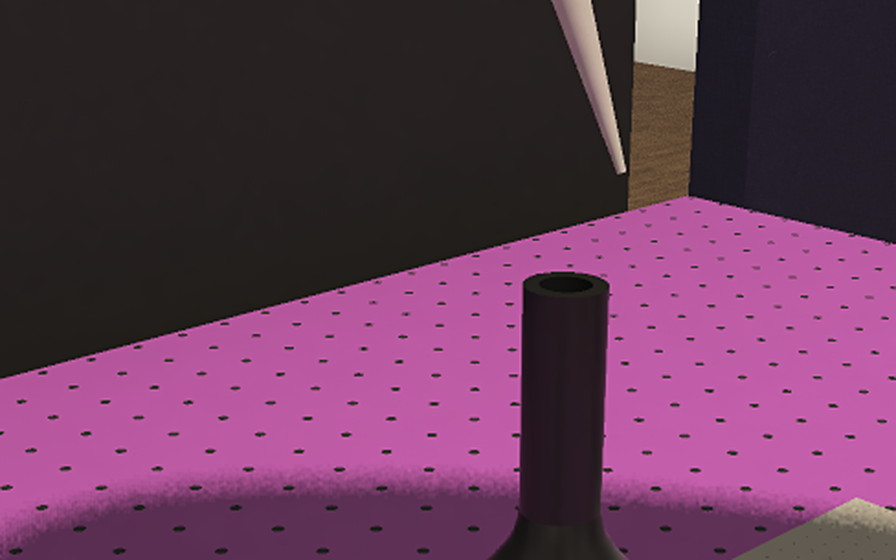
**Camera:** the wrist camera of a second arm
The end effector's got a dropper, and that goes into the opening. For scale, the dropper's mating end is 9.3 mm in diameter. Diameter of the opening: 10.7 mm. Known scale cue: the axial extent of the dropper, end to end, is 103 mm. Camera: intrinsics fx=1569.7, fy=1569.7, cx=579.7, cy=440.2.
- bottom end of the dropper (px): (621, 172)
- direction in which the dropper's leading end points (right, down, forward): [0.29, 0.94, 0.18]
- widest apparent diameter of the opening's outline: 54 px
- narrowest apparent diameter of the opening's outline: 16 px

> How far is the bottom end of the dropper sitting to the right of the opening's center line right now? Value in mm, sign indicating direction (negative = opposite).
10

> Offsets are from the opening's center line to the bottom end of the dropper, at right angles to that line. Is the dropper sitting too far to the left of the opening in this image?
No
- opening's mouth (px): (566, 284)
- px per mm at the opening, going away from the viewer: 1.5

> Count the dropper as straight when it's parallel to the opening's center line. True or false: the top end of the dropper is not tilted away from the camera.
False

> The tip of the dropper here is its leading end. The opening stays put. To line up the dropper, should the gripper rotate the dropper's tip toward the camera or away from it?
Rotate the tip 12° away from the camera.

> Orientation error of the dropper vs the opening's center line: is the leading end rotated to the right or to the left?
right

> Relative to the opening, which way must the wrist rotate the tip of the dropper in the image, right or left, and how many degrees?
Left, 19 degrees

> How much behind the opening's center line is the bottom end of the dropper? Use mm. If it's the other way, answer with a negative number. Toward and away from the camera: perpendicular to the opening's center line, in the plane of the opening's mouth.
20
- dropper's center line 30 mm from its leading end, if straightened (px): (627, 21)
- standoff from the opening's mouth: 18 mm
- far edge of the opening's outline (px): (566, 276)
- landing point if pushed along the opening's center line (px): (618, 257)
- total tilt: 22°
